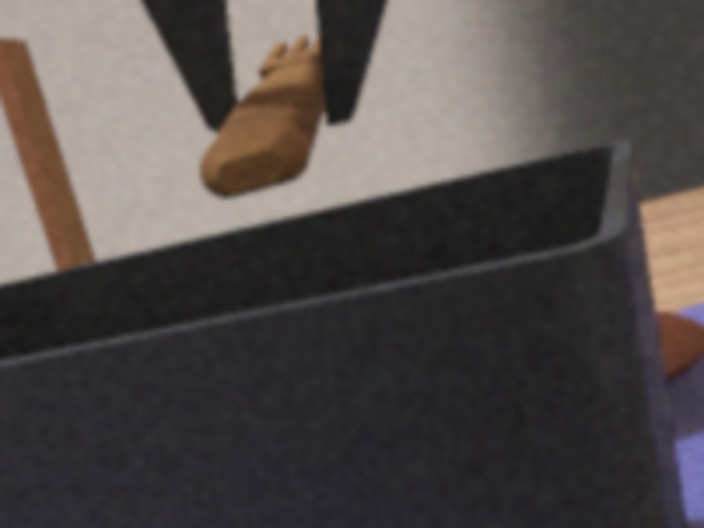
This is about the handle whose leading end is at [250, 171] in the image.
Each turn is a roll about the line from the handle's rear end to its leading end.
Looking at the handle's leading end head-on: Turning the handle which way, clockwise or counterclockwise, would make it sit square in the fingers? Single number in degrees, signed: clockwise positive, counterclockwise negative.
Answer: 11

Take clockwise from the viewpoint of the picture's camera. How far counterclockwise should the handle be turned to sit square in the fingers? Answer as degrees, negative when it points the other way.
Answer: -11
